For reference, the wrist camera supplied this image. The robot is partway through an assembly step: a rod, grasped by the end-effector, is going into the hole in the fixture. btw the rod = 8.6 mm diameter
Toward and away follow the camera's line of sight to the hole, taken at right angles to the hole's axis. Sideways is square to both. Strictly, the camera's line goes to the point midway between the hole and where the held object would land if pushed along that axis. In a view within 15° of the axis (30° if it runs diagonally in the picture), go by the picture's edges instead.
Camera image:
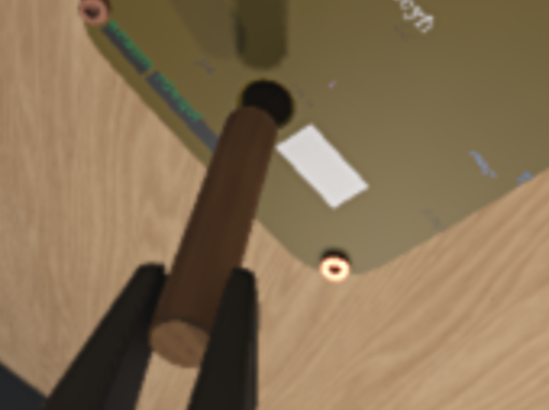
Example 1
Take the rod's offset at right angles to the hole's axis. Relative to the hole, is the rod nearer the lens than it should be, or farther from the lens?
Nearer
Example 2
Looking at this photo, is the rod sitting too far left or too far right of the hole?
It's sitting too far left.
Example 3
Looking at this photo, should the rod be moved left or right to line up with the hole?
It should be moved right.
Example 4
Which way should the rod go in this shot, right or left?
It should go right.
